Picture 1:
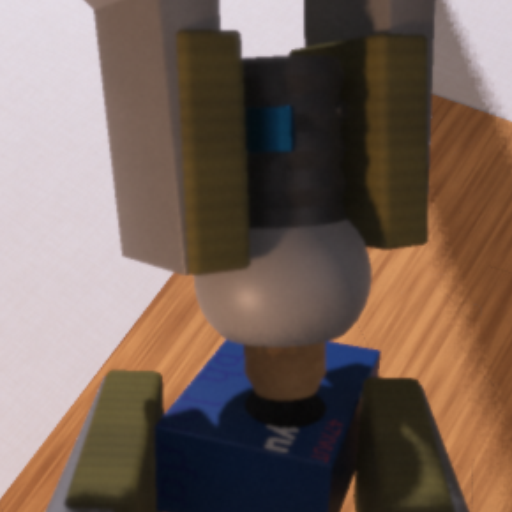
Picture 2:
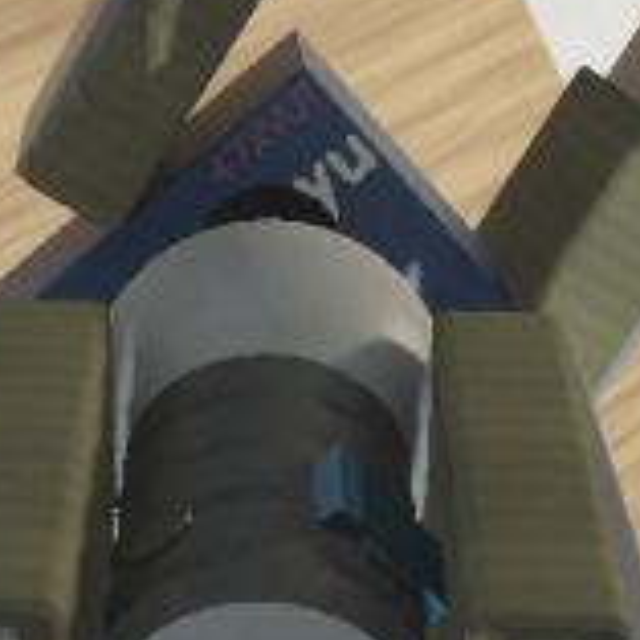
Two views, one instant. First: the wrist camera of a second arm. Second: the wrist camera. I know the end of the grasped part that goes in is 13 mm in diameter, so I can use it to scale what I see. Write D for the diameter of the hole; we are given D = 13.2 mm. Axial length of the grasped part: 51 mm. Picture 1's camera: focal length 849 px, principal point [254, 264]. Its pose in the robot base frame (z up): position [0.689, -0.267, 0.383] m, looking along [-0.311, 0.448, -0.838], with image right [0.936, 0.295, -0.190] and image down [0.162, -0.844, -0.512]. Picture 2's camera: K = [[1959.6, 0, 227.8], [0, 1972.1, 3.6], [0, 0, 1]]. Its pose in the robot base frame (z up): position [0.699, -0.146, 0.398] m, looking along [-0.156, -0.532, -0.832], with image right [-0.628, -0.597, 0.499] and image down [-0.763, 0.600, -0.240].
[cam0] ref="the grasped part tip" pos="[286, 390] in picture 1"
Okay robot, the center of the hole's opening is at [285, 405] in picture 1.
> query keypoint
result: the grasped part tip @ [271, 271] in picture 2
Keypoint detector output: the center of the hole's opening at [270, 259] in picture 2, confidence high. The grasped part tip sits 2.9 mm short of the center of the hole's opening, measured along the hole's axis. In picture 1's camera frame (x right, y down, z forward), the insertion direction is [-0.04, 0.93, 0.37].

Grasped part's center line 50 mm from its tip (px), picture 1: [275, 70]
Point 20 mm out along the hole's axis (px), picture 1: [292, 292]
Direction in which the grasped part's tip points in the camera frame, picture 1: [0.04, 0.99, 0.16]
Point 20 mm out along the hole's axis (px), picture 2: [279, 344]
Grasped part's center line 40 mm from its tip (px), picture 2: [264, 598]
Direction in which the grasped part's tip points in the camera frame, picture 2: [0.03, -0.40, 0.91]
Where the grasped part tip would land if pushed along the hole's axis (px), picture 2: [270, 260]
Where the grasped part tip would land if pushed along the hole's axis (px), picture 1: [285, 405]
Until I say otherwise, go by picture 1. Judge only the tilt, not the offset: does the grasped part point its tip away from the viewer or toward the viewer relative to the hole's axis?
Toward
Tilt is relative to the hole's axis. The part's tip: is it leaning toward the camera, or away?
toward
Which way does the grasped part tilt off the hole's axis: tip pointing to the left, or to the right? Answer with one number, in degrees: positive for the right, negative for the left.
5
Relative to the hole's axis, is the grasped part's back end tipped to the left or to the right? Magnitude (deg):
Left, 5°
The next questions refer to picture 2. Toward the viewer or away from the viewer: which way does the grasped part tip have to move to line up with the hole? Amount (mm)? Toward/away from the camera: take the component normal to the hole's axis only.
Toward, 0.1 mm
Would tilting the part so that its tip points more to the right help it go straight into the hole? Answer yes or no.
no
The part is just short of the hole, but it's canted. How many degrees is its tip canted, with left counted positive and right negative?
-4°
